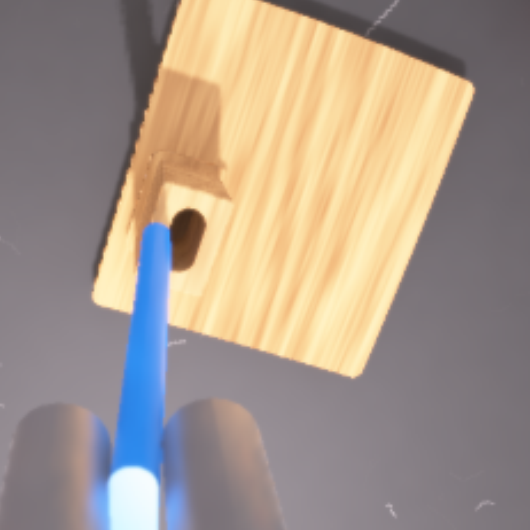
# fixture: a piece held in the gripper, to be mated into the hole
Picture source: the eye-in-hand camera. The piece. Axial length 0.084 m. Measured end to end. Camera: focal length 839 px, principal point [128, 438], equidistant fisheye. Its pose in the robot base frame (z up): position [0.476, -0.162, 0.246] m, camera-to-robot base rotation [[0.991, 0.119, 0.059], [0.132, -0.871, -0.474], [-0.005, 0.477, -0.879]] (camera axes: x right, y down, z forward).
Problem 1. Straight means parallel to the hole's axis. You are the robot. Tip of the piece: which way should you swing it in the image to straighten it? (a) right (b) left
b

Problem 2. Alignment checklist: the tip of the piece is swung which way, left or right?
right

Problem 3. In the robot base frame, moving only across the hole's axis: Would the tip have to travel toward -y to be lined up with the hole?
No

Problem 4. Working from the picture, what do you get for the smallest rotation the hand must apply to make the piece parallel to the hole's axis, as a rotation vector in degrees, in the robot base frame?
[-6, 2, 0]

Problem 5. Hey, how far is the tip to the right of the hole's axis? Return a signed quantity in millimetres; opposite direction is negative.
-5.9

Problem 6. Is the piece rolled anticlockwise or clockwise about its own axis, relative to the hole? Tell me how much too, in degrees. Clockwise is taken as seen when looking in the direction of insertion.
Anticlockwise, 18 degrees

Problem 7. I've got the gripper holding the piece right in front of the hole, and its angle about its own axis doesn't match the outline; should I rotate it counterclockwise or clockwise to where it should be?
Rotate it 18° clockwise.

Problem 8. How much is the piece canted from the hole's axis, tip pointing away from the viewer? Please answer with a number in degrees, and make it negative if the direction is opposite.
-5

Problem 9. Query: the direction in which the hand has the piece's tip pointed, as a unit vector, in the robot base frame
[0.04, 0.11, -0.99]

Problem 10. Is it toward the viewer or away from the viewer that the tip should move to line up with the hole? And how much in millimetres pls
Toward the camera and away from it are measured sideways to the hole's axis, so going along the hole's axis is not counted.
Toward, 1.2 mm

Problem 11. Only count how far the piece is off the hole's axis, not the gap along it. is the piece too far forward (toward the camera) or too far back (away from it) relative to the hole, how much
too far back, 1.2 mm

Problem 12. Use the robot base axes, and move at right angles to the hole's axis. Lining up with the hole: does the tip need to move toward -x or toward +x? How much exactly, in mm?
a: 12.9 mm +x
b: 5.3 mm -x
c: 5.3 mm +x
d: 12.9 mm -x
c

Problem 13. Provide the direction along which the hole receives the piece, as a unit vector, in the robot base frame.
[0.00, 0.00, -1.00]
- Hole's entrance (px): [183, 240]
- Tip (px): [156, 251]
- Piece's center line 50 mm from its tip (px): [146, 370]
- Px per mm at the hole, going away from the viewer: 4.6
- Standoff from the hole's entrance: 0.9 mm
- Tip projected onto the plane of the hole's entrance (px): [156, 250]
